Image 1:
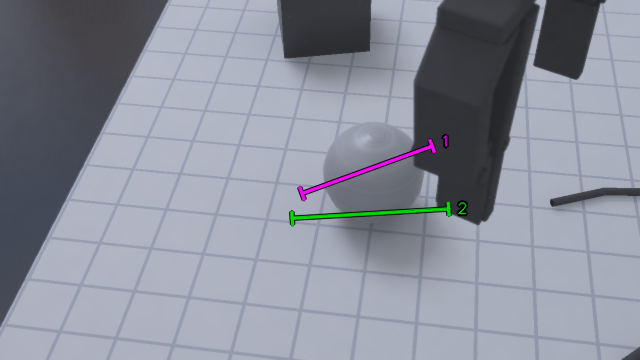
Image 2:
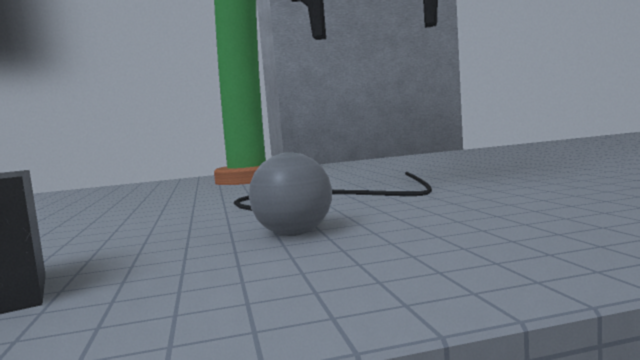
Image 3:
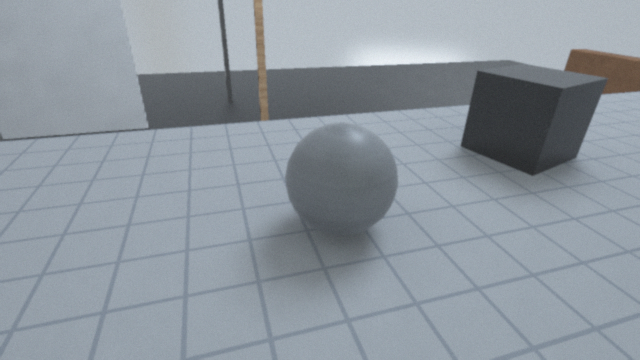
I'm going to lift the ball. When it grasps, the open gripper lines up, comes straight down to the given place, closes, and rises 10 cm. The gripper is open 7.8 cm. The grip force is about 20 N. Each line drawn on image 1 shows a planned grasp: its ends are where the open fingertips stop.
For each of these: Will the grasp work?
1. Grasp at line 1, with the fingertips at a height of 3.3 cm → Yes.
